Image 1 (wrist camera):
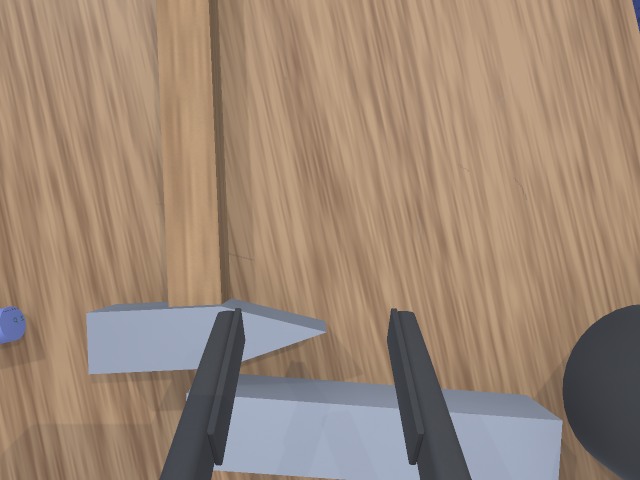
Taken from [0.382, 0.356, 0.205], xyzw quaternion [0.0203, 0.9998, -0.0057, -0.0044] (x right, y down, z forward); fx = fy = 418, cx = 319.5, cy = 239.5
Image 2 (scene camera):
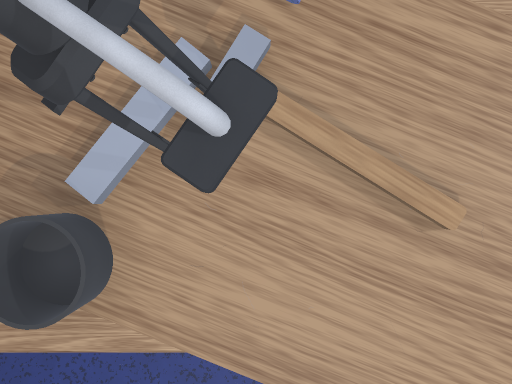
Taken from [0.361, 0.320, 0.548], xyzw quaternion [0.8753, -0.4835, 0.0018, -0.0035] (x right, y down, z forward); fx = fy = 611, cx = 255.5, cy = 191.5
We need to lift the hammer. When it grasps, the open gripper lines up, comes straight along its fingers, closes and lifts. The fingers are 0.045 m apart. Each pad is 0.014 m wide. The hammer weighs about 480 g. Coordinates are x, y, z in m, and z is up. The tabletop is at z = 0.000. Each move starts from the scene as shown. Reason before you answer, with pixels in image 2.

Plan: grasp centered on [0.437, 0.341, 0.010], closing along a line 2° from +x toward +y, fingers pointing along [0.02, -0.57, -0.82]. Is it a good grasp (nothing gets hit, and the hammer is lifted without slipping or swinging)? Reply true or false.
Open fingertips: [268, 132] and [294, 88]
Their height above the table: 0.010 m
Way in: clear.
The fingers overlap it by 0.016 m from their tips.
Width at the pads: 0.023 m
Once gripped, the pads press on it head-on.
Weight: about 480 g
Center of mass: [248, 85]
The pads can hold that.
Answer: true

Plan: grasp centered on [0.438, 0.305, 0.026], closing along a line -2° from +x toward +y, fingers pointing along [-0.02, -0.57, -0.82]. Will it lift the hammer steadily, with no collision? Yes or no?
Open fingertips: [304, 150] and [334, 107]
Their height above the table: 0.026 m
Way in: clear.
Between the pads: nothing. They close 0.004 m short of it.
Answer: No

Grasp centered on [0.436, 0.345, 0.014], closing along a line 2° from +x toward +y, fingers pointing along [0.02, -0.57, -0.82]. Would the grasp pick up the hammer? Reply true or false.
Open fingertips: [264, 130] and [290, 86]
Their height above the table: 0.014 m
Way in: clear.
The fingers overlap it by 0.012 m from their tips.
Width at the pads: 0.023 m
Once gripped, the pads press on it head-on.
Weight: about 480 g
Center of mass: [248, 85]
The pads can hold that.
Answer: true

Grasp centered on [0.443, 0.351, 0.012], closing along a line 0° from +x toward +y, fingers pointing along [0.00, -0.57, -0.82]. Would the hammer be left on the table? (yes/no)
Open fingertips: [263, 120] and [290, 77]
Their height above the table: 0.012 m
Way in: clear.
The fingers overlap it by 0.014 m from their tips.
Width at the pads: 0.024 m
Once gripped, the pads press on it head-on.
Weight: about 480 g
Center of mass: [248, 85]
The pads can hold that.
Answer: no
